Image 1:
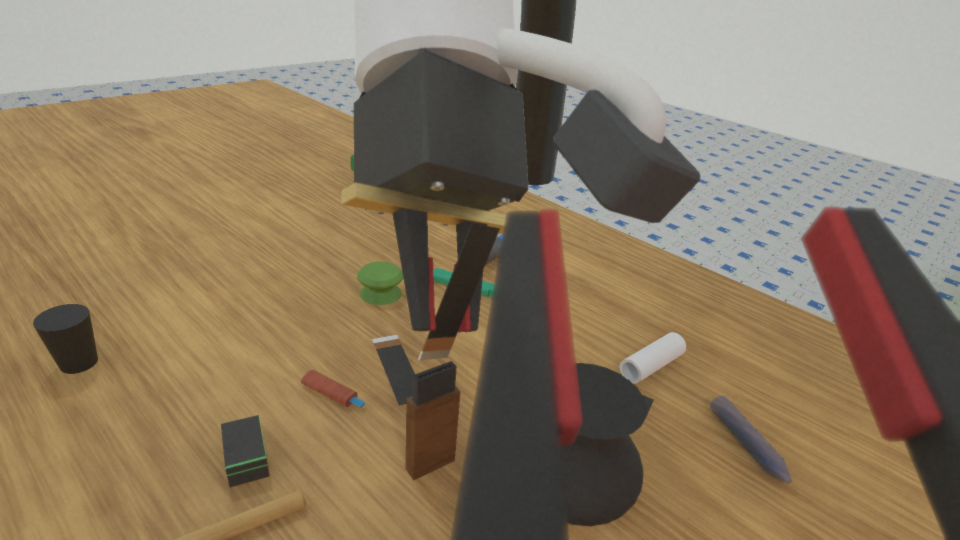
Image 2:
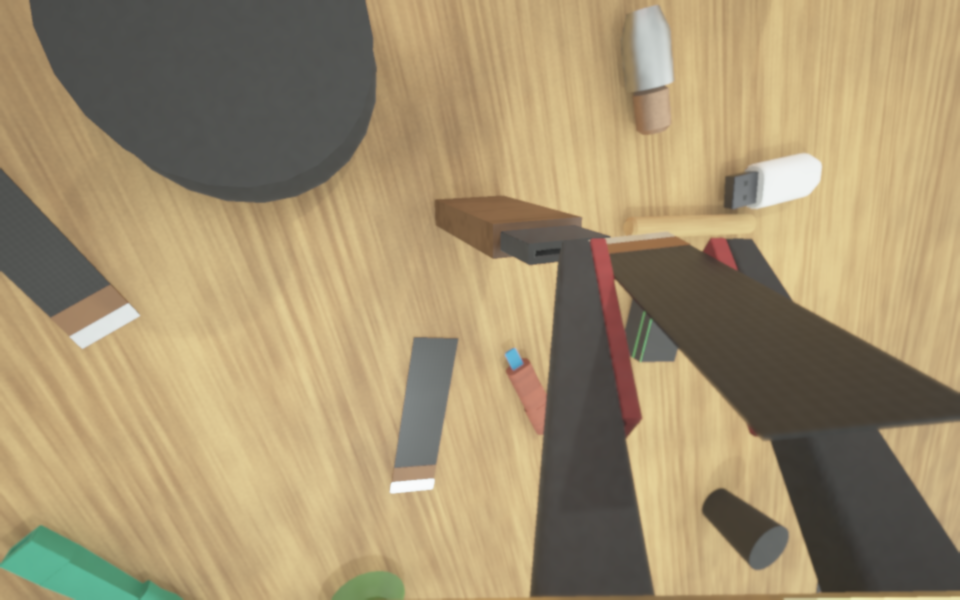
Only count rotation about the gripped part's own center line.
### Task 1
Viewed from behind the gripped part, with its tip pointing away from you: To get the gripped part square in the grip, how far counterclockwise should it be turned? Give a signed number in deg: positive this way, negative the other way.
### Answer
-6.0
